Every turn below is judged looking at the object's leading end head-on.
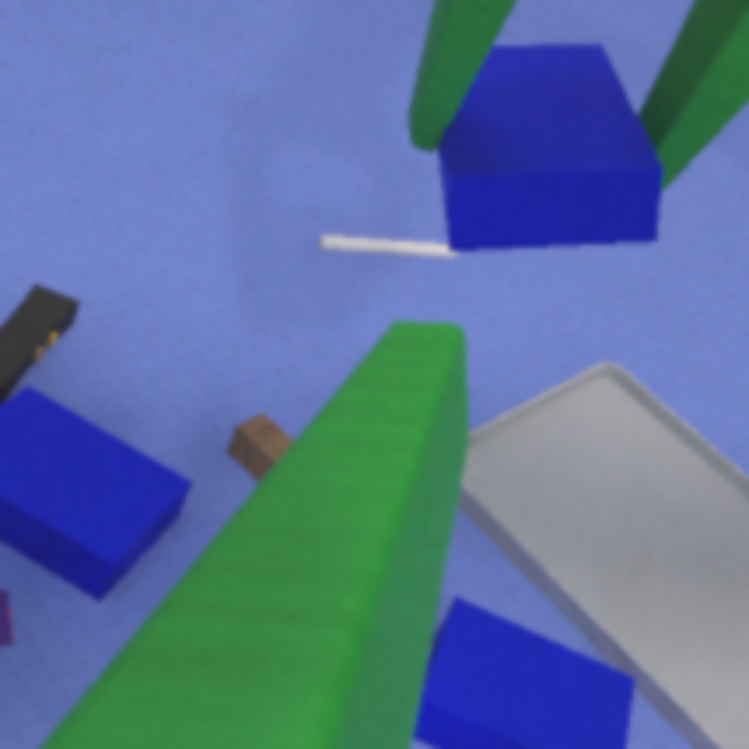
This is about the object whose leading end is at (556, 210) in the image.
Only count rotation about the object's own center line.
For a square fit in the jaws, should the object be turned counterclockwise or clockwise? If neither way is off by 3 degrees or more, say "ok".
Clockwise
